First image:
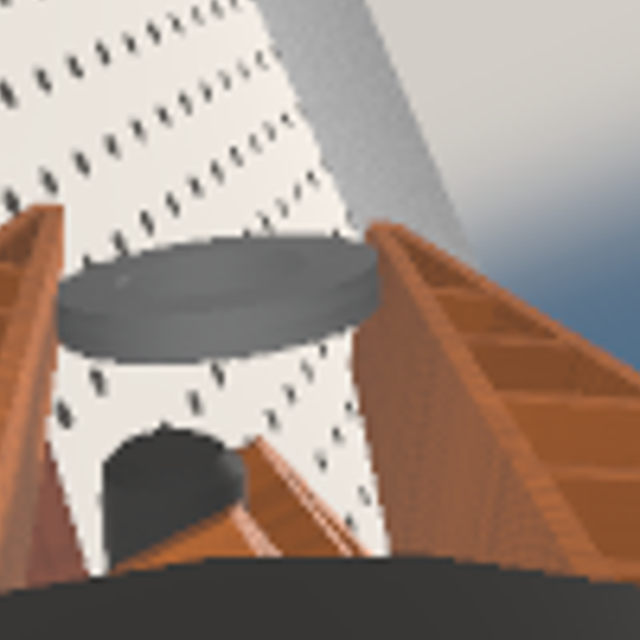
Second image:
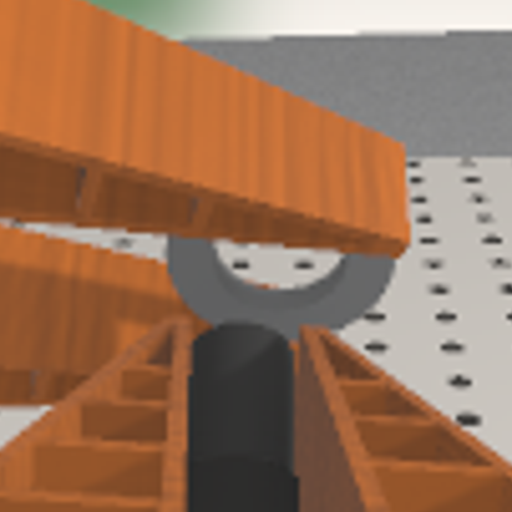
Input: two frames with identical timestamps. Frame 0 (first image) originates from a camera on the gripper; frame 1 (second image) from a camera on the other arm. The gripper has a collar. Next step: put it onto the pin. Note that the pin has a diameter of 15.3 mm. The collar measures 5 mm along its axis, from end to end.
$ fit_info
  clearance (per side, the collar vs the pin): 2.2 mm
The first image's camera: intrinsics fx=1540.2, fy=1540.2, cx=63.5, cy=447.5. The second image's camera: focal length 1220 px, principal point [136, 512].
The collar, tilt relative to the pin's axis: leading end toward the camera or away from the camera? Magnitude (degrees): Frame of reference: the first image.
3 degrees toward
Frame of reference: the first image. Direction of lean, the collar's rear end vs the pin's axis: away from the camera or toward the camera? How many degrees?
3 degrees away
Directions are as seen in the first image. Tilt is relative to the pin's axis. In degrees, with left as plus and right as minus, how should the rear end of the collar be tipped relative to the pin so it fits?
-6°
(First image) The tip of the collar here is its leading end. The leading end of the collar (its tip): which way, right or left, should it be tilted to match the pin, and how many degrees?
Left, 6°
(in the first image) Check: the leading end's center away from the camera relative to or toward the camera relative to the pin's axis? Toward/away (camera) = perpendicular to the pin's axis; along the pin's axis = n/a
Away
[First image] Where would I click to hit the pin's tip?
[172, 448]
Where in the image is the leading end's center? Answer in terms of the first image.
[217, 317]
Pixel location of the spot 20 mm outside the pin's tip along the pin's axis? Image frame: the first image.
[168, 265]
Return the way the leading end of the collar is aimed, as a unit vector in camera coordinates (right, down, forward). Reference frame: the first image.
[0.14, 0.94, 0.32]
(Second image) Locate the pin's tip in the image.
[241, 346]
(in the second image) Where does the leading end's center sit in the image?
[279, 261]
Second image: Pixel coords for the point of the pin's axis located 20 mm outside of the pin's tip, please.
[244, 244]
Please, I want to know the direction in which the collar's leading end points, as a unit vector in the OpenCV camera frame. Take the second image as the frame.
[-0.11, 0.79, -0.61]
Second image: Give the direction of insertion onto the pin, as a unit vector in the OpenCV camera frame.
[-0.07, 0.85, -0.52]
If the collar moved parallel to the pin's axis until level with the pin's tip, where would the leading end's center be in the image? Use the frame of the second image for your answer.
[278, 330]
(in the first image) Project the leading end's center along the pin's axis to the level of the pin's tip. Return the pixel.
[218, 433]
